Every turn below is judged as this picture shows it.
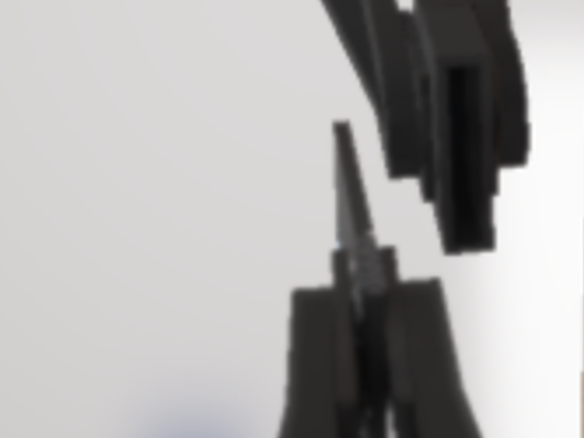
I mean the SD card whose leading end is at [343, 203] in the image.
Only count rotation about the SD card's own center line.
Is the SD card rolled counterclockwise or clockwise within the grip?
clockwise
